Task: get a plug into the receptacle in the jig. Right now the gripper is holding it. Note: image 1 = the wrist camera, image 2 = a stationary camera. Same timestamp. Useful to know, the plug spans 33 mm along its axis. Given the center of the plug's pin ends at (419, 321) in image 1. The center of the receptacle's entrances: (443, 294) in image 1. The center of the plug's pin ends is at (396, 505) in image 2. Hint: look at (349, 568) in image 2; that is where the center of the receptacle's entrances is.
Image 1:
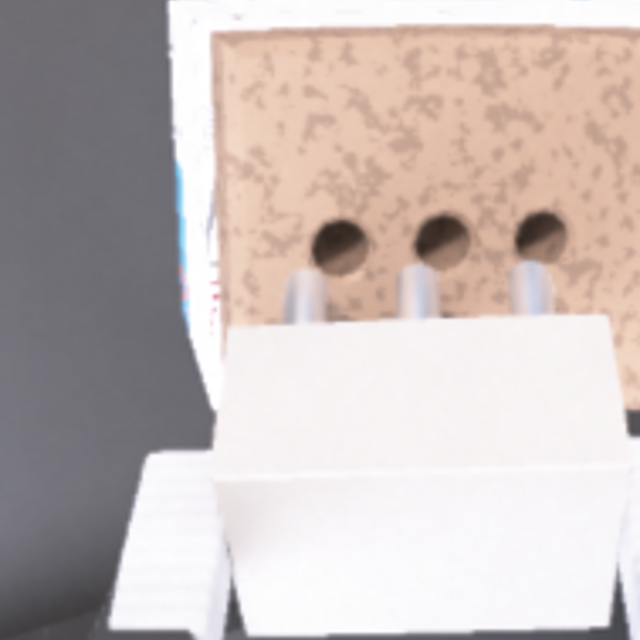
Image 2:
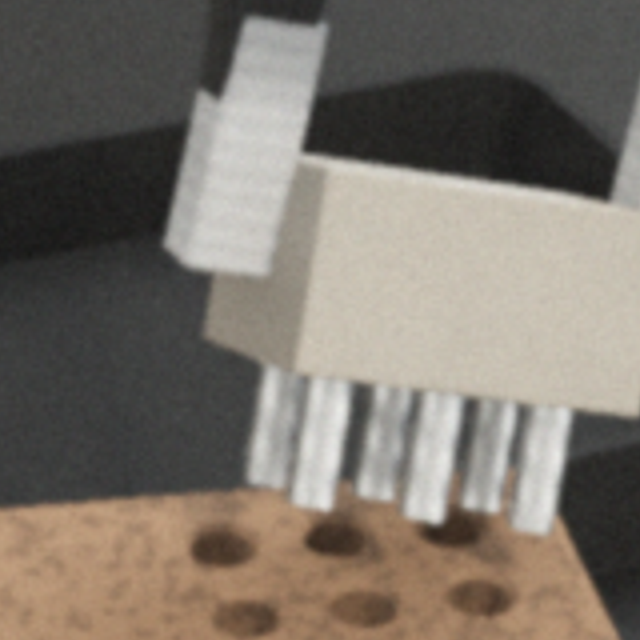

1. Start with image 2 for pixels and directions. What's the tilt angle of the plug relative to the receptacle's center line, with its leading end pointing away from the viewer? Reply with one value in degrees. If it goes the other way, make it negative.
-27
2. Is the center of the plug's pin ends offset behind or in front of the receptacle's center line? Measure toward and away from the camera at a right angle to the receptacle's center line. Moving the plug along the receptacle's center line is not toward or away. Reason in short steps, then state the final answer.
Image 2: leading end at (396, 505), receptacle at (349, 568)
Image 1: leading end at (419, 321), receptacle at (443, 294)
Let g be the gap along the axis, d the offset away from image 2's camera, and s the offset to the right in image 2
s ≈ 4.2 mm
In image 2 it looks 6.7 mm out along the axis: 0.82 g + 0.58 d = 6.7
In image 1 it looks -4.0 mm across the axis (right is positive): -0.86 d - 0.52 s = -4.0
Solving: g = 6.7 mm, d = 2.1 mm
=> Behind
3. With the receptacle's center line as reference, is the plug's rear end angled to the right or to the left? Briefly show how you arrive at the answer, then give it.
Leading end at (396, 505)
30 mm back along its center line: (447, 209)
If it were straight, that would be at (419, 246)
The difference has a component of 26.4 px to the right
At about 10.31 px/mm, that's 26.4 / 10.31 = 2.6 mm
Its rear end leans asin(2.6 / 30) = 5° that way, so its leading end points to the left
=> Right
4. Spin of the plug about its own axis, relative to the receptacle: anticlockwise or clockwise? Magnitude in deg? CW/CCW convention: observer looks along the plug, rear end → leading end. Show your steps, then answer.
Across its leading end, its midline runs from (271, 491) to (517, 519)
Matched to the receptacle, that would run from (267, 489) to (523, 521)
So it's rolled about 6° anticlockwise
=> Anticlockwise, 6°
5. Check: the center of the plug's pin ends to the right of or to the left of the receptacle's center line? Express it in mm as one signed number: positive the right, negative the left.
4.2
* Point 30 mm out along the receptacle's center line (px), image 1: (529, 384)
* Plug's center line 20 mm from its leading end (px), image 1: (422, 457)
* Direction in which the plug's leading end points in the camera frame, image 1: [0.04, -0.78, 0.63]
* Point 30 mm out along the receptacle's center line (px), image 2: (369, 314)
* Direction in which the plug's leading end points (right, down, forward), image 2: [-0.16, 0.97, 0.16]
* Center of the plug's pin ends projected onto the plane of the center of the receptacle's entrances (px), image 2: (391, 559)
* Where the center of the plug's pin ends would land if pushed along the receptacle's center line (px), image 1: (405, 304)
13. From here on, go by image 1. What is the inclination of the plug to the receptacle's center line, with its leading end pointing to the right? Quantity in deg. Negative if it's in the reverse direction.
12
